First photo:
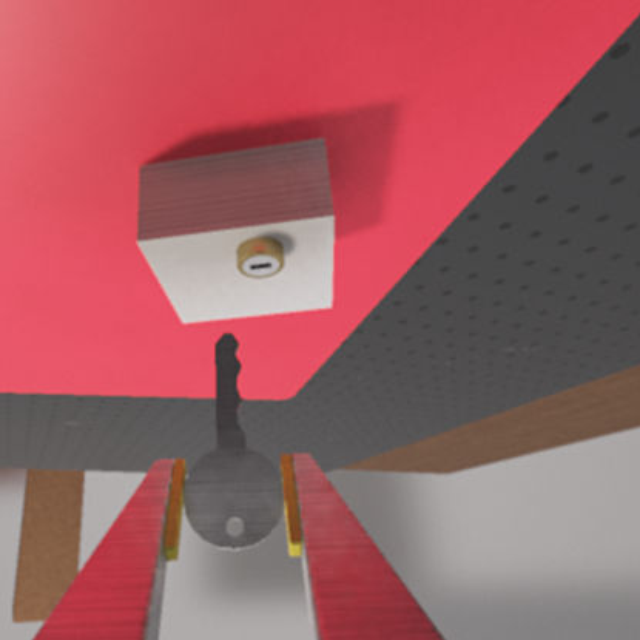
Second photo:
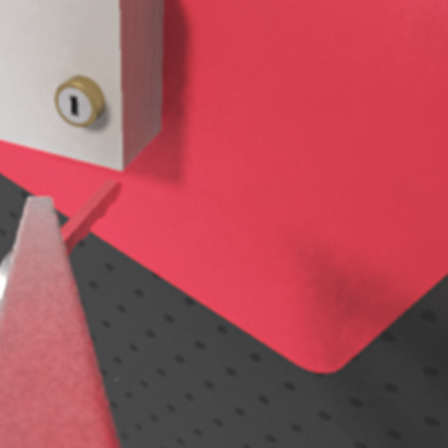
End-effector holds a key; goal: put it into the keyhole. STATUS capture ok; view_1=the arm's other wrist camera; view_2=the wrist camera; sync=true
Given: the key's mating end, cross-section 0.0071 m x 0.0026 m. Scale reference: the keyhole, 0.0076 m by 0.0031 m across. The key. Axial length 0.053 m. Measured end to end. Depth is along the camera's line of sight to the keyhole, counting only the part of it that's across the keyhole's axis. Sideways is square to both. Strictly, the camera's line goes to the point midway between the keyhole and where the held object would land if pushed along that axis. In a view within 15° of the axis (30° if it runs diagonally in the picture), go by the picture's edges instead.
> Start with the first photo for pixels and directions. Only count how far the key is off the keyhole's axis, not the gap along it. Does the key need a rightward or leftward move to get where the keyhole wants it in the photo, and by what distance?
Rightward, 11 mm
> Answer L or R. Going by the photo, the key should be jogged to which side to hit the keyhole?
R
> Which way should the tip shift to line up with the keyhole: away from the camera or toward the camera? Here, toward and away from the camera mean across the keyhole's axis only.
away
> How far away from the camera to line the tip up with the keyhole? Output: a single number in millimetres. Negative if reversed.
39
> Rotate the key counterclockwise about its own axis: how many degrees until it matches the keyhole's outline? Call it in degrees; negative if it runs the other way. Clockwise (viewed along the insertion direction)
6
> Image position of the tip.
(228, 334)
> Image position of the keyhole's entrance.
(260, 266)
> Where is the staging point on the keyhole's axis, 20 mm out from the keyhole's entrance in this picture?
(263, 316)
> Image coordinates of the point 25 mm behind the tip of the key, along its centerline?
(231, 428)
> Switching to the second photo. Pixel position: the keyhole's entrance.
(74, 105)
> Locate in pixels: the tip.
(117, 185)
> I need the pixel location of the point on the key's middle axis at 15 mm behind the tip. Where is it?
(87, 218)
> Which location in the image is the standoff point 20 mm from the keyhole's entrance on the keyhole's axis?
(42, 131)
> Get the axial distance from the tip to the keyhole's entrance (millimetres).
45 mm
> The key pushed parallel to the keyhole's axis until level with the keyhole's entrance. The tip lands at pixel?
(186, 110)
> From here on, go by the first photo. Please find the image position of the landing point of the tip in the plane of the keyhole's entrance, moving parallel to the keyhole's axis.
(223, 193)
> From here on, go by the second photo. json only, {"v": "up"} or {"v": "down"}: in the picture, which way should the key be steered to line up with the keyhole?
{"v": "up"}
